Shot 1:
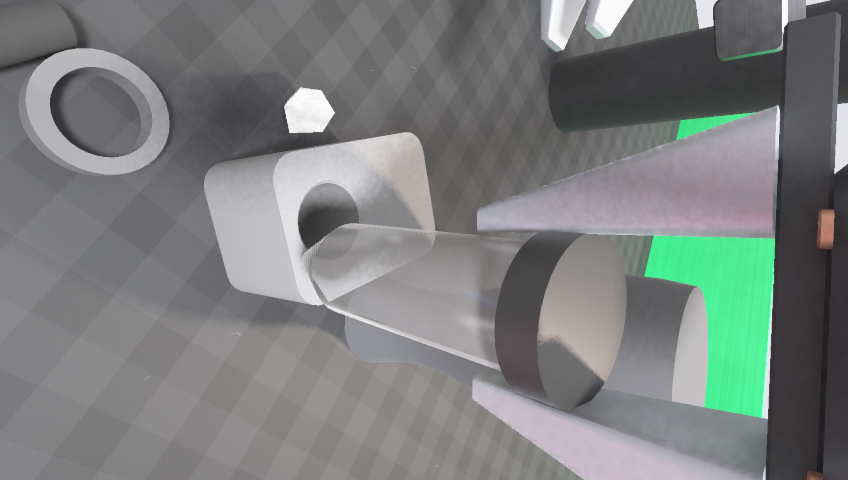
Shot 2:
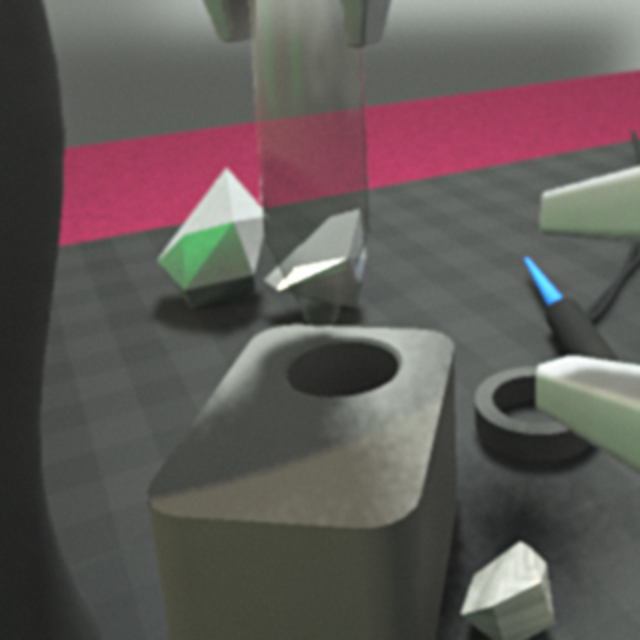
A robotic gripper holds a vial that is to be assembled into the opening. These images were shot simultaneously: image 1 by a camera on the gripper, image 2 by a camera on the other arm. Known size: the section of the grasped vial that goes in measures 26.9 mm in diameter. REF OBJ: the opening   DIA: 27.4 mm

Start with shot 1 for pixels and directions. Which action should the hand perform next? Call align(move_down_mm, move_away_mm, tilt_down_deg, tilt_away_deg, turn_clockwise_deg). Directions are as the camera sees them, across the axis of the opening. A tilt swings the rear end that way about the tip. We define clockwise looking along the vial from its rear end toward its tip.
align(-13.2, 11.0, -3, 7, 0)
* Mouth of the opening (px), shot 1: [332, 221]
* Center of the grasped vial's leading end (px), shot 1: [311, 259]
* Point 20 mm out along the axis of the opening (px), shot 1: [371, 222]
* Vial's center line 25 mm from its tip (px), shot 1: [354, 268]
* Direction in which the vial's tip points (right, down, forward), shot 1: [-0.68, -0.08, 0.72]
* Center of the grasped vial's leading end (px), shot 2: [321, 323]
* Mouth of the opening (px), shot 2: [343, 365]
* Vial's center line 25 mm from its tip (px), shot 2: [316, 230]
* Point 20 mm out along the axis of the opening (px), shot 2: [338, 290]
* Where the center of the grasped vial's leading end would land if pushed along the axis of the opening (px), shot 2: [322, 335]
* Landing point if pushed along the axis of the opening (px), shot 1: [304, 258]
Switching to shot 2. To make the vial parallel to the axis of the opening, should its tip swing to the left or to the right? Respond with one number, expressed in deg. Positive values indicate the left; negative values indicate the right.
-1
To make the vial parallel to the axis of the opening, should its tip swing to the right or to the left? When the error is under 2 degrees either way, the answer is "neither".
neither
